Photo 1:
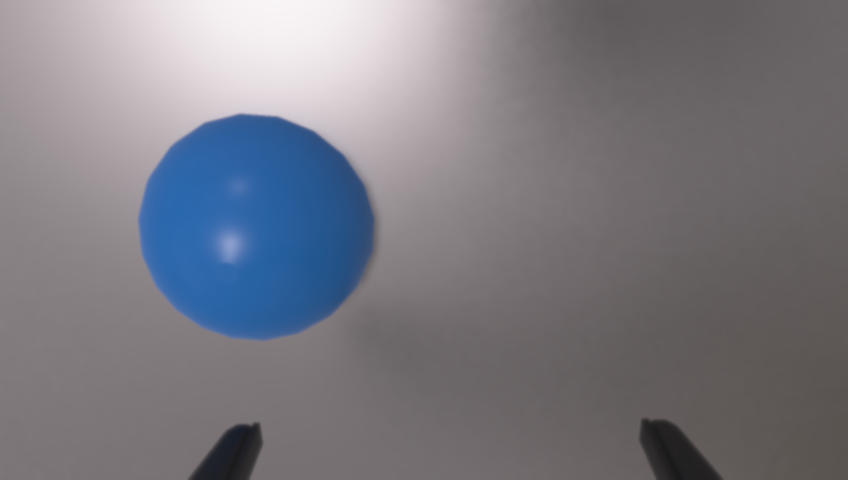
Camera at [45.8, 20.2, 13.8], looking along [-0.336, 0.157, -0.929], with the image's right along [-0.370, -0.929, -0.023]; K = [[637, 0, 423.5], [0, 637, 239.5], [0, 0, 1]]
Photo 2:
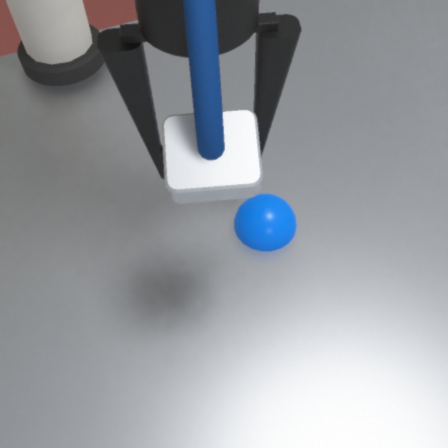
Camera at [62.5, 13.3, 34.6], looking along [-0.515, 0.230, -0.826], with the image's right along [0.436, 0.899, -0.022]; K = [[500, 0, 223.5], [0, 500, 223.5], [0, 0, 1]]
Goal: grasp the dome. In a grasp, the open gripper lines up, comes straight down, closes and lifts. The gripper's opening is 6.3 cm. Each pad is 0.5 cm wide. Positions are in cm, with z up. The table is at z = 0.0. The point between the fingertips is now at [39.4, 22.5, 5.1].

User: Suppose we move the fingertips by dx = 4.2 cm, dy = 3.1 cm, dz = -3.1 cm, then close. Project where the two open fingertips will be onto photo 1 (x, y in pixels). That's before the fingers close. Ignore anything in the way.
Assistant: [66, 213] and [383, 206]

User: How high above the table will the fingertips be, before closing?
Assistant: 2.0 cm

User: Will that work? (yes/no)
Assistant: no
